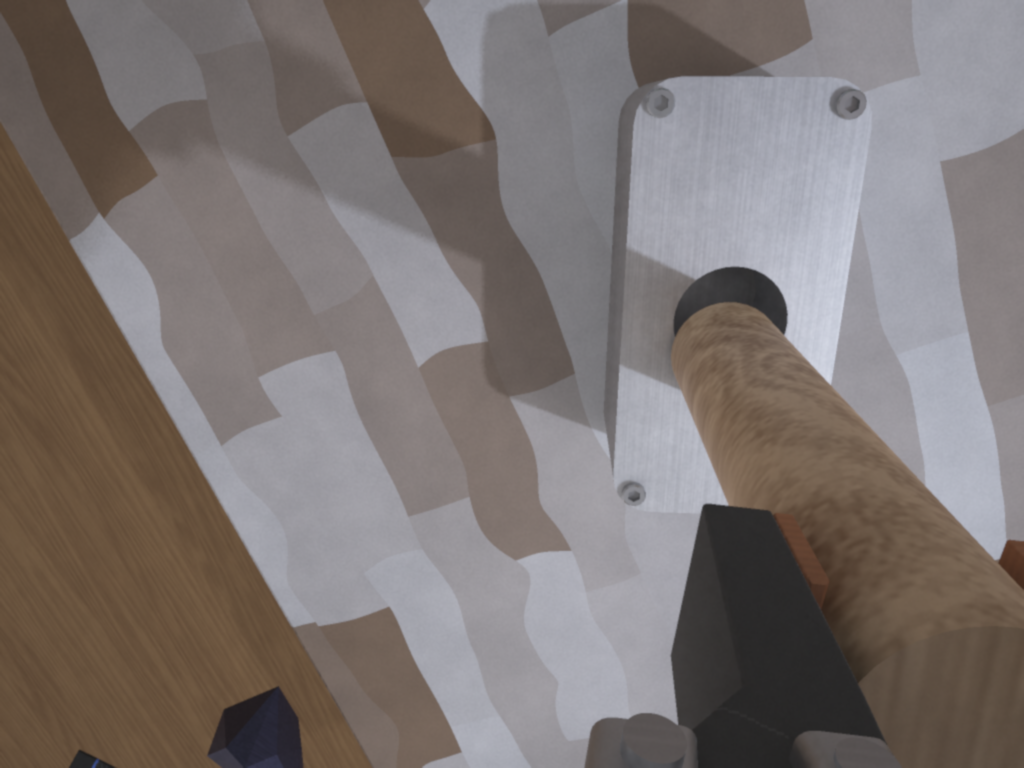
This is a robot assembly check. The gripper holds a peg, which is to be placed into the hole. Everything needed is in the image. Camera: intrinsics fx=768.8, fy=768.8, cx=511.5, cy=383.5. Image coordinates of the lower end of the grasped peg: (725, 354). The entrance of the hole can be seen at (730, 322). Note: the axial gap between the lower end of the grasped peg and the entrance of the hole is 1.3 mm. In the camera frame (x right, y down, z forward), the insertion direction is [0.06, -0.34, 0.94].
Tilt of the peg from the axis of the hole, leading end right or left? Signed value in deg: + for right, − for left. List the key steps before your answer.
Leading end at (725, 354)
50 mm back along its center line: (781, 441)
If it were straight, that would be at (781, 438)
The difference has a component of 0.2 px left
At about 5.62 px/mm, that's 0.2 / 5.62 = 0.0 mm
Its rear end leans asin(0.0 / 50) = 0° that way
Answer: 0
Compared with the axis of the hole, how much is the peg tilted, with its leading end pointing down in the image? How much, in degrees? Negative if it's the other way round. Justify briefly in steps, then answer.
Leading end at (725, 354)
50 mm back along its center line: (781, 441)
If it were straight, that would be at (781, 438)
The difference has a component of 3.0 px down in the image
At about 5.1 px/mm, that's 3.0 / 5.1 = 0.6 mm
Its rear end leans asin(0.6 / 50) = 1° that way, so its leading end points up in the image
Answer: -1
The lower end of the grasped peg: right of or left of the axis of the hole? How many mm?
left, 0.7 mm
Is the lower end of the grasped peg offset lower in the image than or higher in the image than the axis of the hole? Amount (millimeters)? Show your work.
Leading end at (725, 354), hole at (730, 322)
Gap along the axis ≈ 1.3 mm
Pushed straight in, it lands at (724, 352)
Its miss has a component of 30.8 px down in the image
Scale that way ≈ 3.99 px/mm
Offset = 30.8 / 3.99 = 7.7 mm
Answer: lower, 7.7 mm
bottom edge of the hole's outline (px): (724, 375)
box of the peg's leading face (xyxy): [671, 302, 779, 403]
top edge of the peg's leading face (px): (730, 302)
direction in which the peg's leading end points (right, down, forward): [0.06, -0.35, 0.93]
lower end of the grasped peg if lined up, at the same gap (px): (731, 323)
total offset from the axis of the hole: 7.7 mm
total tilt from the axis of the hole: 1°
